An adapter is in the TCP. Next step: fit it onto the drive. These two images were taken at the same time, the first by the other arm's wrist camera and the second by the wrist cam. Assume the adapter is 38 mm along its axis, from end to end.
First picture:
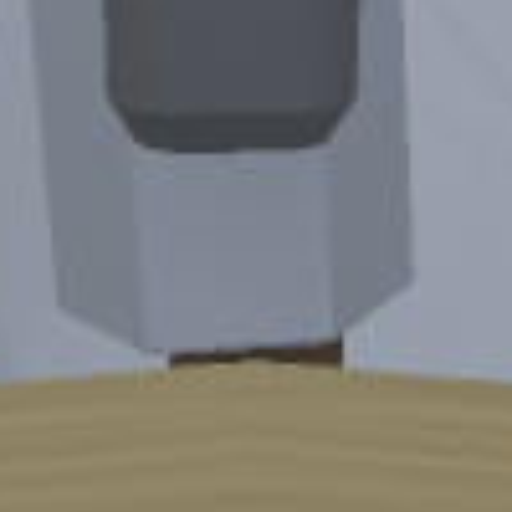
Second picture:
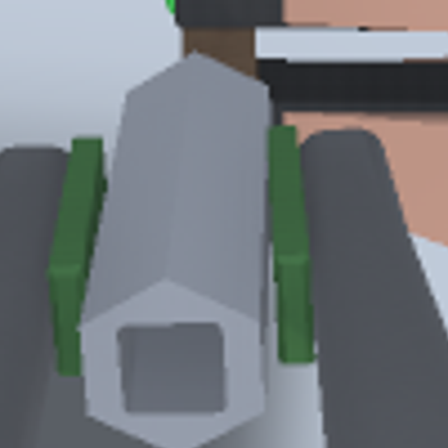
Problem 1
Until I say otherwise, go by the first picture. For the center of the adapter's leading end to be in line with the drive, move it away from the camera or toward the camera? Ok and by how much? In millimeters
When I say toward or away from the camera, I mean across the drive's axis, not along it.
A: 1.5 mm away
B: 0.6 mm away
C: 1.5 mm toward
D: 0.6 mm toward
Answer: C
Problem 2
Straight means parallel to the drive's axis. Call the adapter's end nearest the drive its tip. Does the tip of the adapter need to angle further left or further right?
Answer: Further left
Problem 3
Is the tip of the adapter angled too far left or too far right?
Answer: Too far right
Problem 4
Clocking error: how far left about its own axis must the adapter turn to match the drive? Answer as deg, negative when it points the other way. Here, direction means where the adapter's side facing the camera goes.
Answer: +2.2
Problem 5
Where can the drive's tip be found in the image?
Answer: [255, 330]
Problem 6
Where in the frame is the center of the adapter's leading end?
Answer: [236, 300]
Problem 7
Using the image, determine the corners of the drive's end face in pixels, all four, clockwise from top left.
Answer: [171, 299], [340, 299], [344, 363], [167, 363]
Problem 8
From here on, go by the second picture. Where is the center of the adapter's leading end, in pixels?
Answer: [200, 125]
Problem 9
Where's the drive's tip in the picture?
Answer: [219, 114]
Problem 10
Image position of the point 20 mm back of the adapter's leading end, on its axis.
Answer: [187, 240]
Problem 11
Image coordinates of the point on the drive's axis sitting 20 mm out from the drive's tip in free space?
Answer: [218, 211]
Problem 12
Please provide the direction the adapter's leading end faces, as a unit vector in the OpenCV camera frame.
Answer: [0.08, -0.42, 0.90]
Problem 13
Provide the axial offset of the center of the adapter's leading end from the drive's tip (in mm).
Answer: 0.6
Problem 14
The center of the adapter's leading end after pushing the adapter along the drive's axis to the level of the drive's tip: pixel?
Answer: [200, 122]
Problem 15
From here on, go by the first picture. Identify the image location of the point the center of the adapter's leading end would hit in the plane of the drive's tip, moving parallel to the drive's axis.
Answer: [236, 314]
